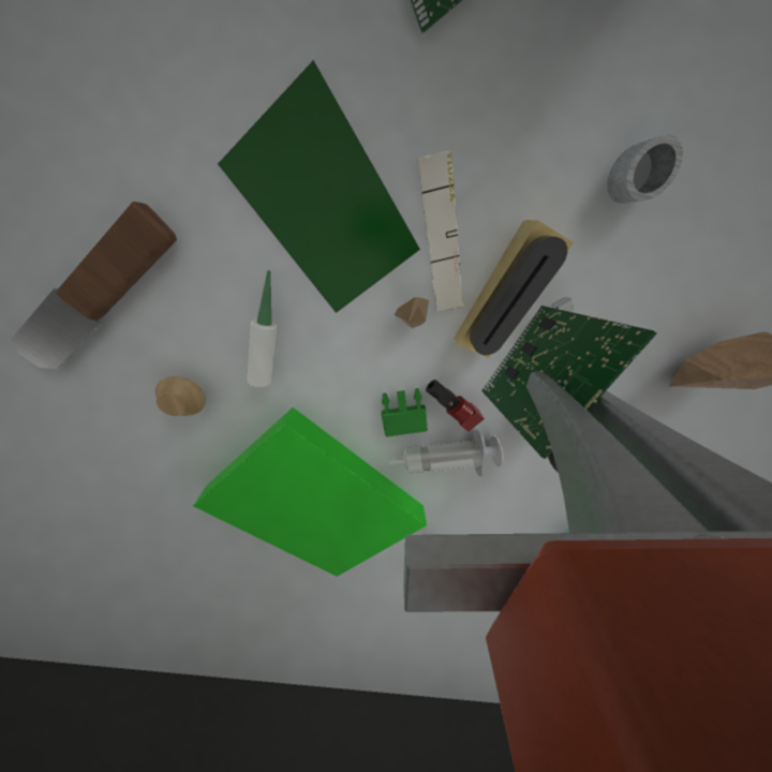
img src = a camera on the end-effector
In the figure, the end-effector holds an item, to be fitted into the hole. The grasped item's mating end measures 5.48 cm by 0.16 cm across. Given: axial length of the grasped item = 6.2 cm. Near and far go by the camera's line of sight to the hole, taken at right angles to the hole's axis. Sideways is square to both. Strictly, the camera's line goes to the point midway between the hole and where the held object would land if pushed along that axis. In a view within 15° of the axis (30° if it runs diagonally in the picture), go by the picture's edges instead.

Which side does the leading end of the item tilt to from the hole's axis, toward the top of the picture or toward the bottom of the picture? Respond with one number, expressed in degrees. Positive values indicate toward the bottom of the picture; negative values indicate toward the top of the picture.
9
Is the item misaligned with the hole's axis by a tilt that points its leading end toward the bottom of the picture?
yes
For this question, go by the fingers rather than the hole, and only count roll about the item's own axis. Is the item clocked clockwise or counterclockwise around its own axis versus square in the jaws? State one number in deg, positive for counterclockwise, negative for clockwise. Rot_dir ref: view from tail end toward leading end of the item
-29
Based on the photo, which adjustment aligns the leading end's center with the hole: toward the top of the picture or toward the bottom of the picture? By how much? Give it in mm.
19 mm up
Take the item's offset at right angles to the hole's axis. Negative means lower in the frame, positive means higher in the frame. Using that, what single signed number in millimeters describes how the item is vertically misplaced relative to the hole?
-19 mm
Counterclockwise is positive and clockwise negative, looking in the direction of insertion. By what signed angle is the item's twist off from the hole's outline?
-3°
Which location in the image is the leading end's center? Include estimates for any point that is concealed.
(510, 351)
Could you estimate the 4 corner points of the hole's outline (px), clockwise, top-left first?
(544, 255), (548, 257), (486, 345), (482, 343)
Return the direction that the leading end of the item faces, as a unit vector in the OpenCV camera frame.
[-0.06, -0.41, 0.91]
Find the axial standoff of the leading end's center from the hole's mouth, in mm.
21
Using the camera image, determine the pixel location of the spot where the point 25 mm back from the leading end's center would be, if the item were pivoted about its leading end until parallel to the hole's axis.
(530, 373)
